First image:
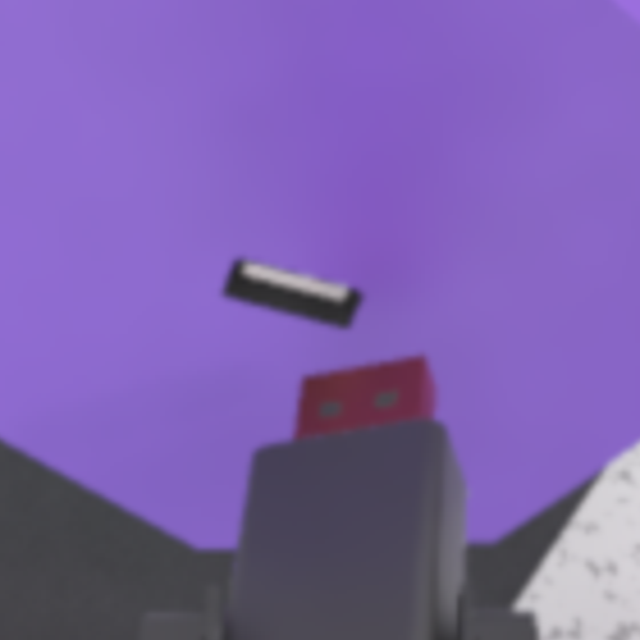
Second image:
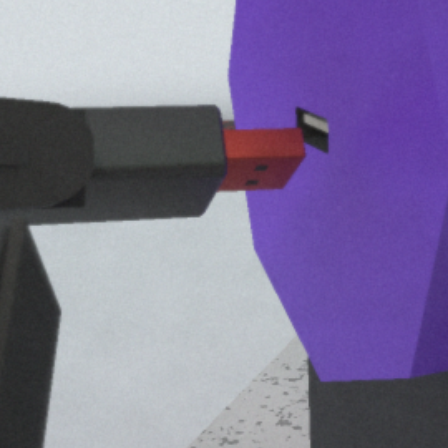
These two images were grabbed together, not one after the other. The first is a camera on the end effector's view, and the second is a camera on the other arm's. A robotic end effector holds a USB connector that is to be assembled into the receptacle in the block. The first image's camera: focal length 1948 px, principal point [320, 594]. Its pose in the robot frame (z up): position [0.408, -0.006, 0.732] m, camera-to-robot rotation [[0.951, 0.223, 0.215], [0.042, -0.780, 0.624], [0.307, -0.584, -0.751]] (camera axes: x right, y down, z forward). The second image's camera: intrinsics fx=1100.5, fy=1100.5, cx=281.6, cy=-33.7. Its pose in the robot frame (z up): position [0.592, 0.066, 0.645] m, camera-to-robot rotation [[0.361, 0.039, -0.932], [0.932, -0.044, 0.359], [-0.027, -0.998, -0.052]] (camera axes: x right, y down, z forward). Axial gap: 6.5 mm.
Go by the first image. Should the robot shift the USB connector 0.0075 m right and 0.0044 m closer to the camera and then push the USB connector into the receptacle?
No. That move goes the wrong way. Tilt the USB connector's tail end 3 degrees right and 4 degrees farther from the camera, pivoting on its tip. Twist it 35 degrees clockwise, as seen from its tail end. Move the USB connector 0.0075 m left and 0.0044 m closer to the camera. Then slide it straight in.
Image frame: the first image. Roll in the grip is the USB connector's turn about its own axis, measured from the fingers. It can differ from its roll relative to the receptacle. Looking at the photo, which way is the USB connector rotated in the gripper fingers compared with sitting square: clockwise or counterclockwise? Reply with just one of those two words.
counterclockwise
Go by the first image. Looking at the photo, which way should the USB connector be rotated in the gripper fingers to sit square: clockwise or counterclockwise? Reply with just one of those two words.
clockwise
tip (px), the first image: [369, 381]
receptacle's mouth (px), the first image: [292, 294]
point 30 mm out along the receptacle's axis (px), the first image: [274, 540]
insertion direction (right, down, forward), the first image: [0.04, -0.78, 0.62]
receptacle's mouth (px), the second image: [311, 129]
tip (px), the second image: [292, 159]
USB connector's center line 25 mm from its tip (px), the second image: [118, 165]
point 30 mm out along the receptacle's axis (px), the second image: [117, 149]
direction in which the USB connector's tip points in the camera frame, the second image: [0.95, 0.02, 0.30]
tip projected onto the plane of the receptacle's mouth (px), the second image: [334, 154]
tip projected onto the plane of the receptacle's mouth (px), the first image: [370, 332]
